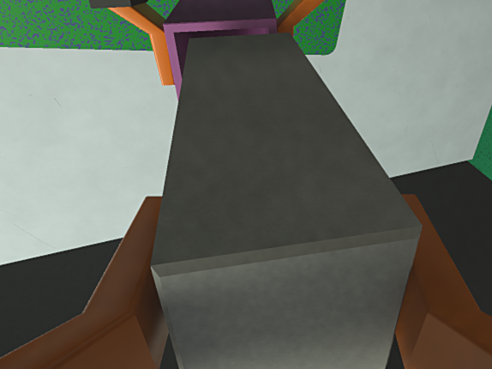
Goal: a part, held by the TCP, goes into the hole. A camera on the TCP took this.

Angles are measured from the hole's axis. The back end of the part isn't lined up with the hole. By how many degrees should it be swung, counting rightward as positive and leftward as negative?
-5°

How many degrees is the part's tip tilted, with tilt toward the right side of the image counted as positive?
-5°

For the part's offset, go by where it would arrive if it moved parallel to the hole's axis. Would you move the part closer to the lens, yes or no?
No

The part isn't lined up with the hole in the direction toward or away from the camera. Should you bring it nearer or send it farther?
Farther

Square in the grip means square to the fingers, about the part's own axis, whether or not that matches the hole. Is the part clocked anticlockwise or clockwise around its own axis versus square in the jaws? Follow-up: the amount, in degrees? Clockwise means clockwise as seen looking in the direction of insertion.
0 degrees

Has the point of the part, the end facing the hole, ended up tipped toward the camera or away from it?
Away from it

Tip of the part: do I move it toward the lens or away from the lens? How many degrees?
Toward the lens, 2°
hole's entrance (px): (226, 73)
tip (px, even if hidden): (243, 80)
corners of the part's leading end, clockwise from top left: (192, 40), (286, 34), (286, 114), (203, 122)
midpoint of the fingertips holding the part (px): (280, 229)
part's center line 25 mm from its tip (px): (248, 106)
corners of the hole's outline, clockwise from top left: (173, 32), (268, 27), (271, 109), (188, 114)
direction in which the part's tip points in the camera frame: [-0.17, -0.48, 0.86]
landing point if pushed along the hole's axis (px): (243, 70)
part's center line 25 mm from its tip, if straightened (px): (242, 107)
